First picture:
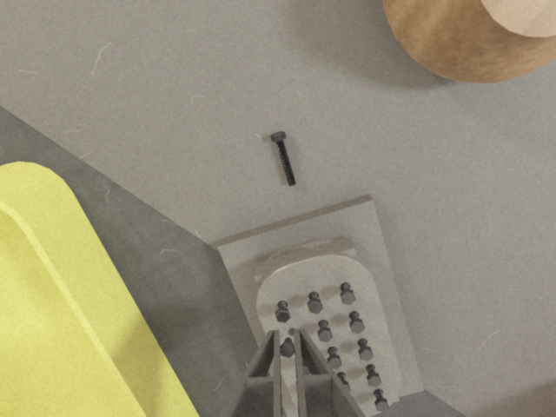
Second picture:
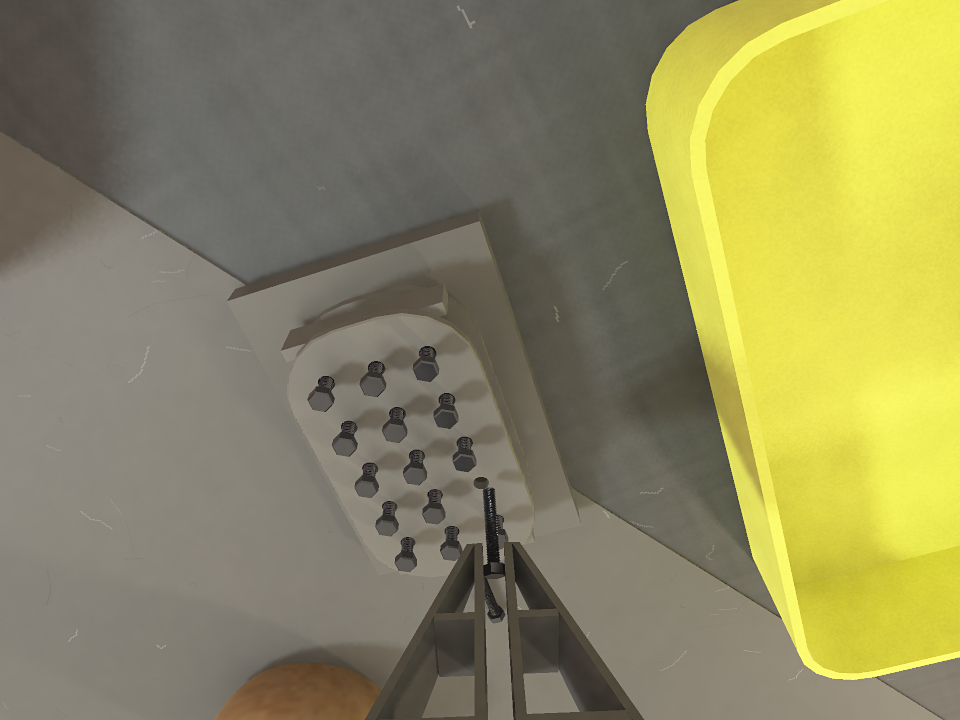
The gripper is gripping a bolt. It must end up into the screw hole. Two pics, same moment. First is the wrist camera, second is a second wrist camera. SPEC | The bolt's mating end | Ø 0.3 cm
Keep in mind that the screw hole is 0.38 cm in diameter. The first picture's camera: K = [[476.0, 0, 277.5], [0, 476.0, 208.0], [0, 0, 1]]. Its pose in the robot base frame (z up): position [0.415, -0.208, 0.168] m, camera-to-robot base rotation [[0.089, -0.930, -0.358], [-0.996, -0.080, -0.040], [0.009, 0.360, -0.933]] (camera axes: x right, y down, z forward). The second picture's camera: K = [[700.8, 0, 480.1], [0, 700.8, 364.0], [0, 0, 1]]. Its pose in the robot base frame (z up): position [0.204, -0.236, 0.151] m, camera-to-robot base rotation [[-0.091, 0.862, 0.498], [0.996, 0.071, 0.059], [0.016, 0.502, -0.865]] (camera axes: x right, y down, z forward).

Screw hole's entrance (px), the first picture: [292, 332]
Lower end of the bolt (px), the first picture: [288, 341]
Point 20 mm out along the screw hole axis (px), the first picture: [295, 369]
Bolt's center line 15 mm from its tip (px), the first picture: [287, 347]
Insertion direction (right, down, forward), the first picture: [-0.01, -0.36, 0.93]
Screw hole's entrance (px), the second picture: [481, 483]
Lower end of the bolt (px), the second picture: [488, 489]
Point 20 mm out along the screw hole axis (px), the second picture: [482, 544]
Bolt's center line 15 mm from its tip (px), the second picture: [493, 553]
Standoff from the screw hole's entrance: 3.7 mm
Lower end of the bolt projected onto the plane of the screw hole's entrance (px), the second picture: [488, 479]
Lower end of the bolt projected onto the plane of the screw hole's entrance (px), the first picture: [288, 335]

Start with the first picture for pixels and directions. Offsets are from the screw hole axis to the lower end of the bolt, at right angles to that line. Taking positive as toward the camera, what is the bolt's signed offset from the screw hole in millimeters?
-1.0 mm

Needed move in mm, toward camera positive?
1.0 mm

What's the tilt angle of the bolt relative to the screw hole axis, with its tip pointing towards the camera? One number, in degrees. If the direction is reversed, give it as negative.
-29

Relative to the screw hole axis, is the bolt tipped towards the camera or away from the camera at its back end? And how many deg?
Towards, 29°

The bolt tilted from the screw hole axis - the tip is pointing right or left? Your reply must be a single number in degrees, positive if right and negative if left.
1

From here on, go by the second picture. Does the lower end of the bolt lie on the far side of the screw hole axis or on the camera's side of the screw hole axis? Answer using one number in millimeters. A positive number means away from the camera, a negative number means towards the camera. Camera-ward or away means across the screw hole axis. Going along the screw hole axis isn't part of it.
-1.1
